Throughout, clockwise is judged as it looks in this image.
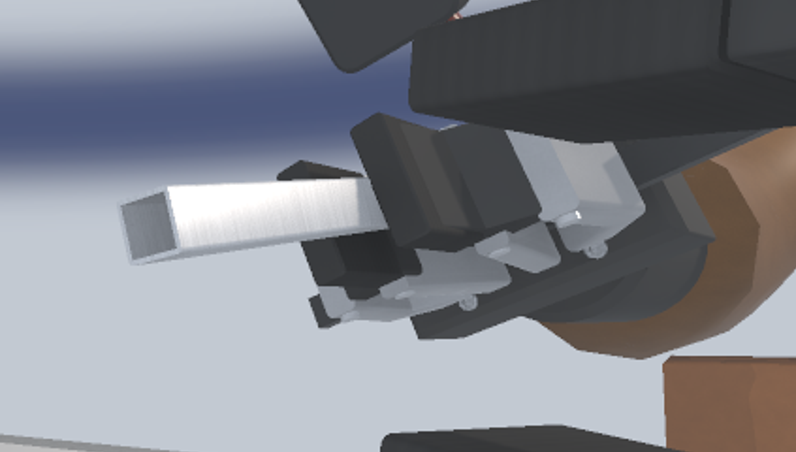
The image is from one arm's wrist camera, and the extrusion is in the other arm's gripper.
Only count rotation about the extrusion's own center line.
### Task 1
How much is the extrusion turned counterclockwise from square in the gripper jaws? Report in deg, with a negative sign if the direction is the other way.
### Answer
-13
